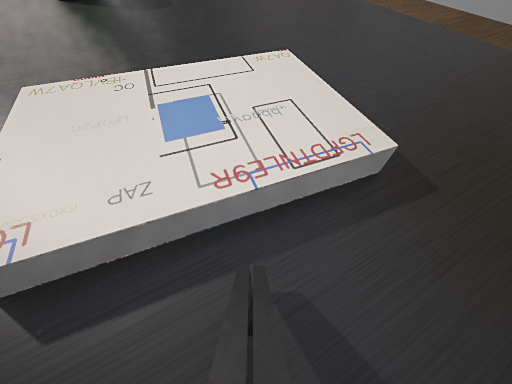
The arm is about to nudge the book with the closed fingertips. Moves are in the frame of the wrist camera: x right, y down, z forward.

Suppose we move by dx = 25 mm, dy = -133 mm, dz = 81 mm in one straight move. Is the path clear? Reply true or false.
false
